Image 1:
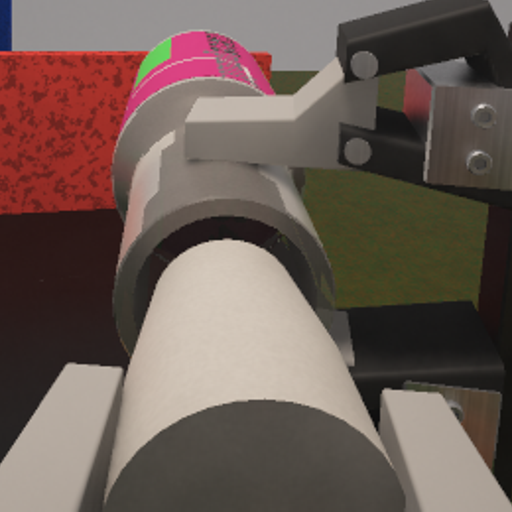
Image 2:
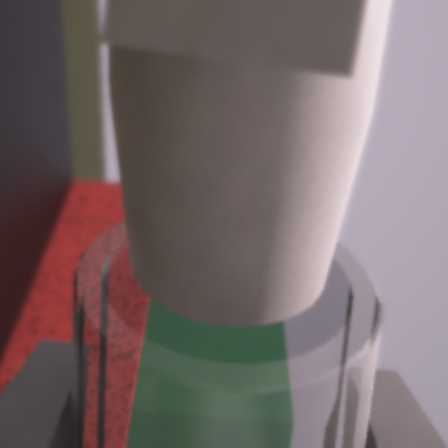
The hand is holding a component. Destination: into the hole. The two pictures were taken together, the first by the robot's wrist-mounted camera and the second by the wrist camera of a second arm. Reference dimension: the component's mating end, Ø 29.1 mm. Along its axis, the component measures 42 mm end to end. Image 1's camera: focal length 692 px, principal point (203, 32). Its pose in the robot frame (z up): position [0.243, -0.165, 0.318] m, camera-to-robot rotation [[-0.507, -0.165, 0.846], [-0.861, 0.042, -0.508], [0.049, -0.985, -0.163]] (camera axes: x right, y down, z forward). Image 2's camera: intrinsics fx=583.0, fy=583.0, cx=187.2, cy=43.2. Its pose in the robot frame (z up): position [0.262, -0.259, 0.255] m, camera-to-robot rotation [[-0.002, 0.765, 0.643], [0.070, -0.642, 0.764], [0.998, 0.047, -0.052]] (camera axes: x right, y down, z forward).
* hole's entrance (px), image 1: (225, 303)
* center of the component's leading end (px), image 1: (224, 308)
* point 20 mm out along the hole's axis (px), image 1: (235, 384)
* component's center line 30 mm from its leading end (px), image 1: (243, 449)
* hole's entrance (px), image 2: (225, 272)
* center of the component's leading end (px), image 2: (226, 261)
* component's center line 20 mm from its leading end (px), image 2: (237, 102)
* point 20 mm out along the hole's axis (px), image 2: (237, 114)
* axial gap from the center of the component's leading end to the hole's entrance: 1.5 mm
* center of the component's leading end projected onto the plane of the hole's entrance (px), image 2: (225, 271)
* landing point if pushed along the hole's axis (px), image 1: (224, 303)
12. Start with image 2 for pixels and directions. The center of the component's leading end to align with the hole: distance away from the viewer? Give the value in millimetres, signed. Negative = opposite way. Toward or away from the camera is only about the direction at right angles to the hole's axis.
-0.2
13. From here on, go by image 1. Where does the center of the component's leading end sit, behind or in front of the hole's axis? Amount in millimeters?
0.0 mm
